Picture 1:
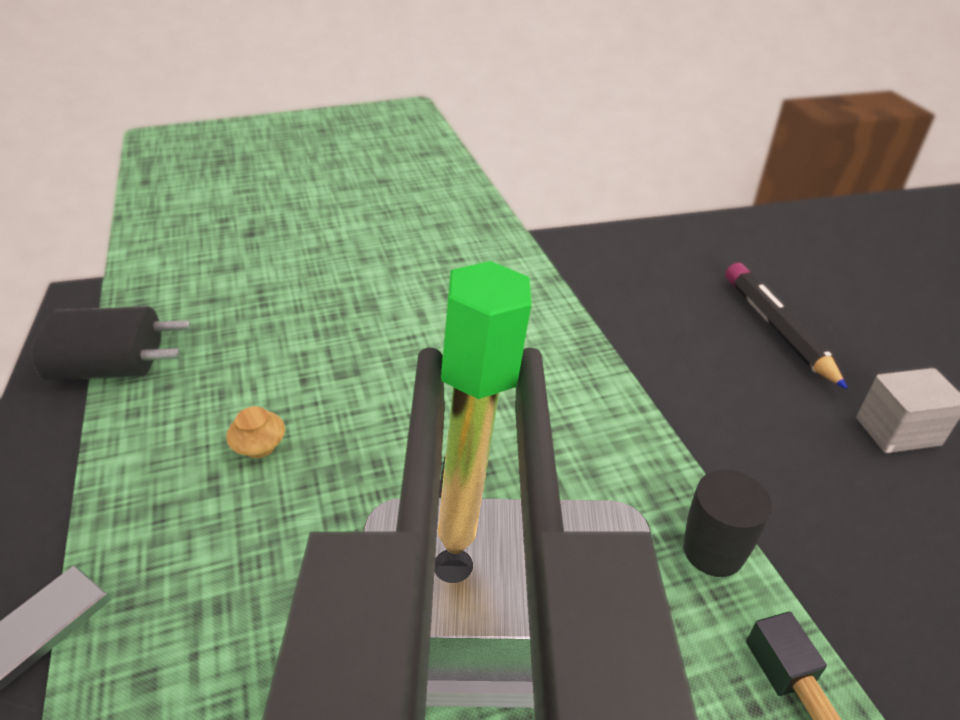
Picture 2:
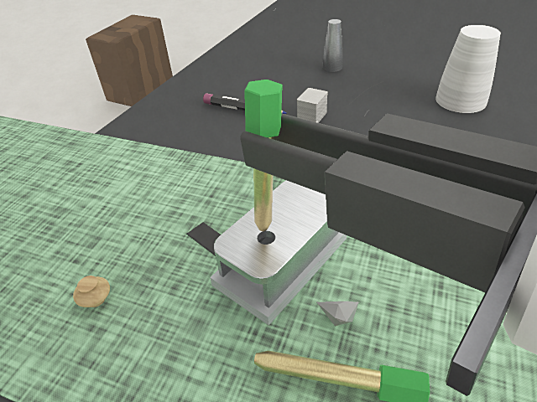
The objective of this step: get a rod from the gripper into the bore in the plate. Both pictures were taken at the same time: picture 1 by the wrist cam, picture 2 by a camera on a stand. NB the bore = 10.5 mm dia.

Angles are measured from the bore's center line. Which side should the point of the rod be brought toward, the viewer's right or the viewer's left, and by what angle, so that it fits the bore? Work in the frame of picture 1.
The viewer's right, 5°

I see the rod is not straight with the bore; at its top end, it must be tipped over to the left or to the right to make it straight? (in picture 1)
It must be tipped to the left.

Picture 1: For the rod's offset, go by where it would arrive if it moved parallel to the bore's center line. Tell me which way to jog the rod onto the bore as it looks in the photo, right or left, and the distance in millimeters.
Left, 0.7 millimeters

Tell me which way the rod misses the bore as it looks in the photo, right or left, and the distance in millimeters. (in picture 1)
Right, 0.7 millimeters

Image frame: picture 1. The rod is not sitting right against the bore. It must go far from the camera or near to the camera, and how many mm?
Near to the camera, by 2.3 mm.

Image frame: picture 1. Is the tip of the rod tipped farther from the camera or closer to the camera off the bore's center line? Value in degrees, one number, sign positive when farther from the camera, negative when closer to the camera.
0

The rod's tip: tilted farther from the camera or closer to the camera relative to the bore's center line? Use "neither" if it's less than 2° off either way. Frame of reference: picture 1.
neither
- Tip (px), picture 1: (455, 545)
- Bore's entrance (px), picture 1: (453, 565)
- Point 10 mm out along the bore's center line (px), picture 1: (452, 543)
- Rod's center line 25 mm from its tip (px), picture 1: (463, 484)
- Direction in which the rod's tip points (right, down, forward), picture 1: [-0.10, 0.75, 0.65]
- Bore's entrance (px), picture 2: (266, 237)
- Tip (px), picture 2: (263, 228)
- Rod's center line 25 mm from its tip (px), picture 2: (263, 192)
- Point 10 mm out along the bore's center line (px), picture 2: (265, 225)
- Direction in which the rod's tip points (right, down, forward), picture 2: [-0.01, 0.79, 0.62]
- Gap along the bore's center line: 5.7 mm
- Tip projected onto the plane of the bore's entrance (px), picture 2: (263, 235)
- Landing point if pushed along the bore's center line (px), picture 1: (455, 557)

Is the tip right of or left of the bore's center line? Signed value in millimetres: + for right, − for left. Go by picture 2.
-1.4

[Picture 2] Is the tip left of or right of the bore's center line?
Left
